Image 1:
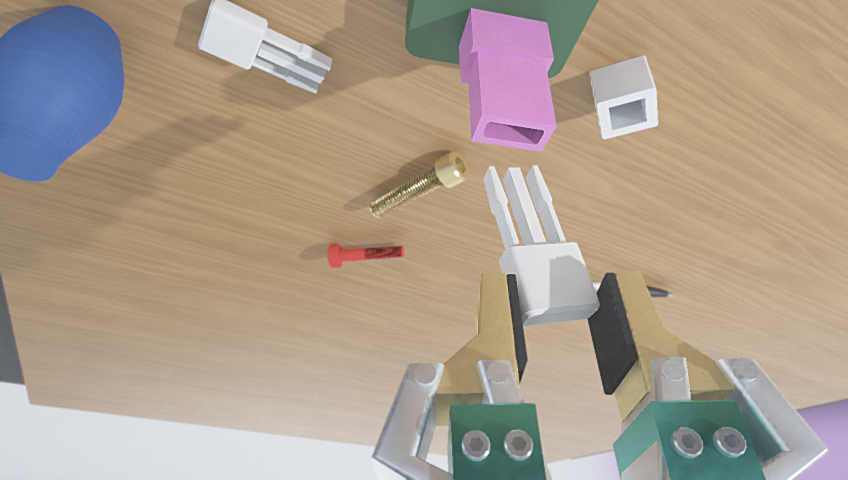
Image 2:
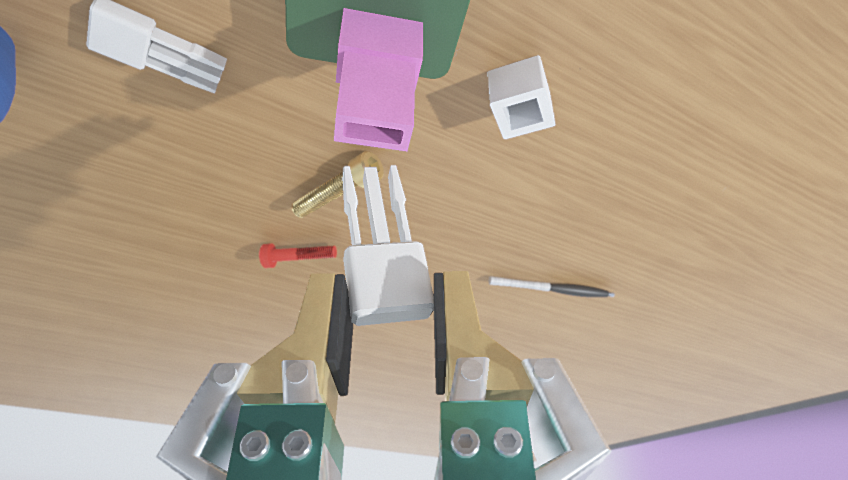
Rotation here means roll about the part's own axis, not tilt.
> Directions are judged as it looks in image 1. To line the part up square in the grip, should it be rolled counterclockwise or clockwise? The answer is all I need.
counterclockwise
